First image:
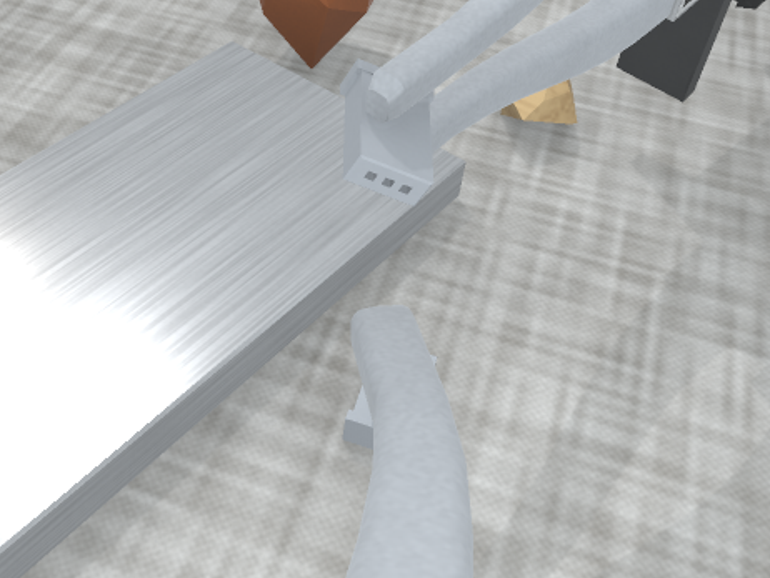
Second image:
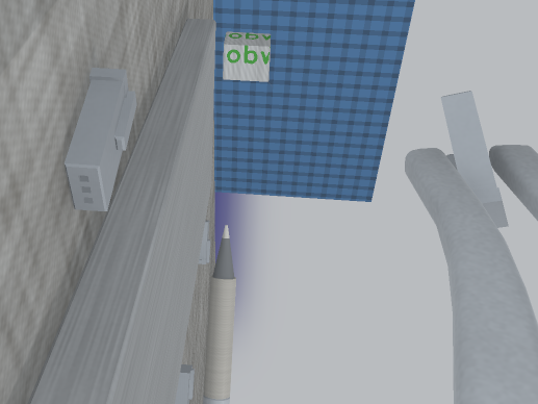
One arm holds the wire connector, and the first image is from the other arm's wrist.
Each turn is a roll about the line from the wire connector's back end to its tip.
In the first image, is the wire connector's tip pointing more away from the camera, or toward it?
toward

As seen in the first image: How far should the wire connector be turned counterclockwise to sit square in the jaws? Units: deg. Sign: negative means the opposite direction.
22

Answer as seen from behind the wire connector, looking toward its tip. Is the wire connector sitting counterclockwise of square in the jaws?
yes
